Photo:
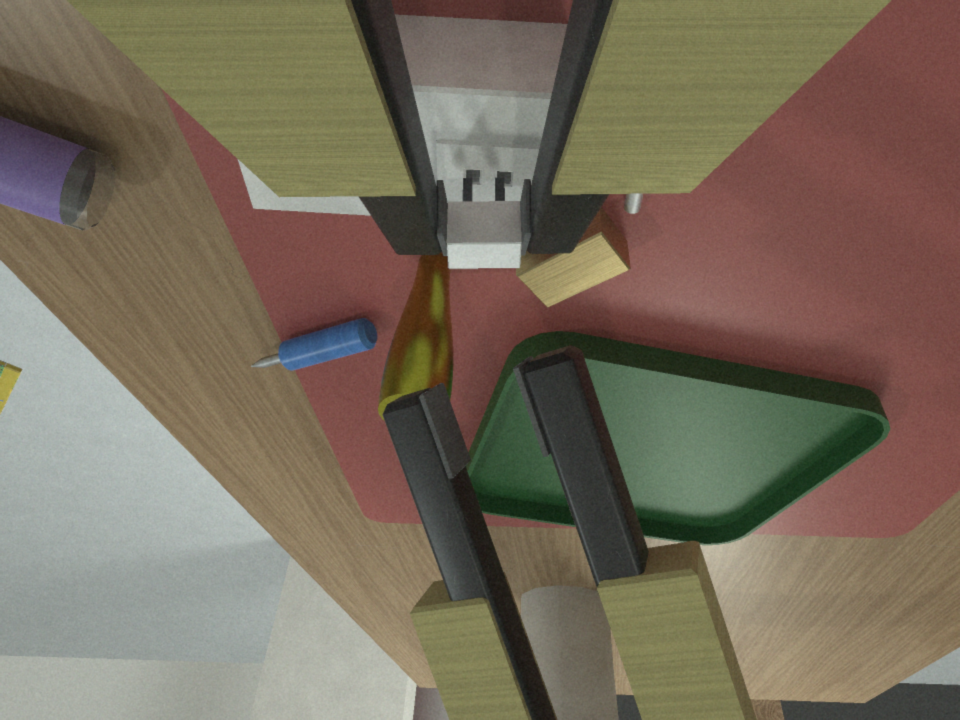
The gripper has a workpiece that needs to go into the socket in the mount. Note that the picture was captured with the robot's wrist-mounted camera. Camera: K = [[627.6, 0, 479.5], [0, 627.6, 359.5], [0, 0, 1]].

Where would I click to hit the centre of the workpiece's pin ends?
(483, 181)
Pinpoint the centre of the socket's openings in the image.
(488, 177)
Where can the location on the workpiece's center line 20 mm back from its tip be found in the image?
(484, 241)
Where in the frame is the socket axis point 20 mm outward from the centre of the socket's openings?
(483, 229)
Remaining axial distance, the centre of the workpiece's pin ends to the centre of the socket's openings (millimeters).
2 mm
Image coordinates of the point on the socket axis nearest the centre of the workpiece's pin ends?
(487, 183)
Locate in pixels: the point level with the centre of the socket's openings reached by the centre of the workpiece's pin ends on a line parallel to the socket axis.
(484, 175)
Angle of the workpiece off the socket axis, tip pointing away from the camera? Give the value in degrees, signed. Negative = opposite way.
-7.0
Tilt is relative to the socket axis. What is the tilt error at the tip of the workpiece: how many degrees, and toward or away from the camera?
7.0° toward the camera
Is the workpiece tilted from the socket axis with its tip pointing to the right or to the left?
left
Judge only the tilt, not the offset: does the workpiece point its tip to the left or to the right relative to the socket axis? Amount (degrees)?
left, 3.9 degrees
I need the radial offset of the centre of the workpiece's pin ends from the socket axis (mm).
1 mm
